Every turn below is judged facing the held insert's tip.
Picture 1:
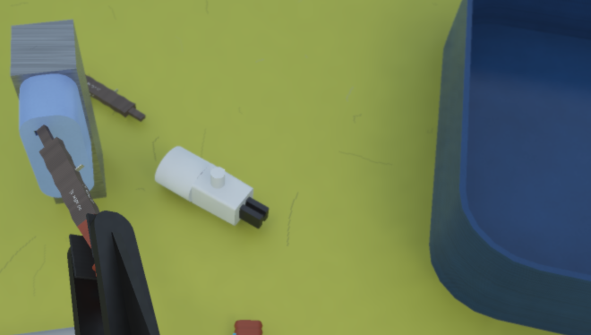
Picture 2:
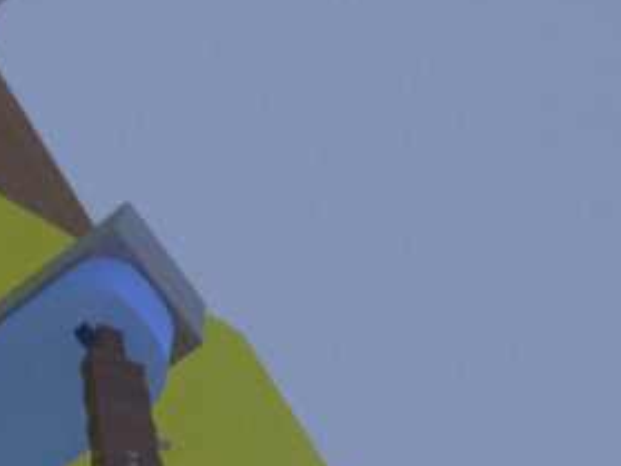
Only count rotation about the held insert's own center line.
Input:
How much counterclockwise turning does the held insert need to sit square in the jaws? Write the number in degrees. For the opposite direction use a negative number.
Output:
-26

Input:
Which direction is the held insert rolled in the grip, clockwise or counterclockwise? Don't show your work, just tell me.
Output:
counterclockwise

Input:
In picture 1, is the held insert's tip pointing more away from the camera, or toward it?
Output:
away
